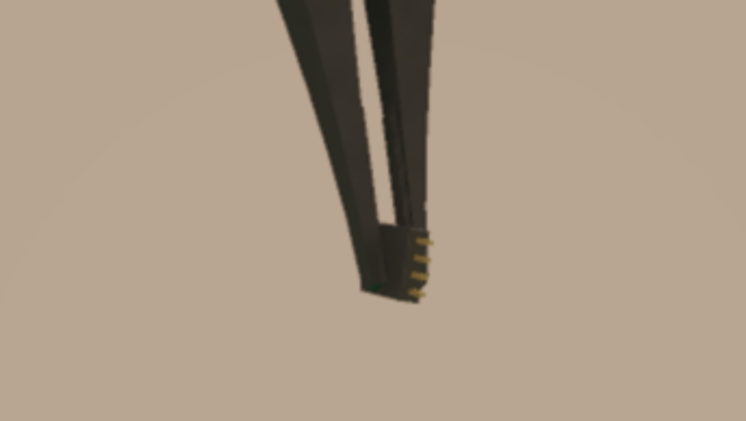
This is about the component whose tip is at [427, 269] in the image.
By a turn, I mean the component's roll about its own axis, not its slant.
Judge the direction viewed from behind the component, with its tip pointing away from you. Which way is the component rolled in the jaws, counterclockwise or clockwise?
counterclockwise
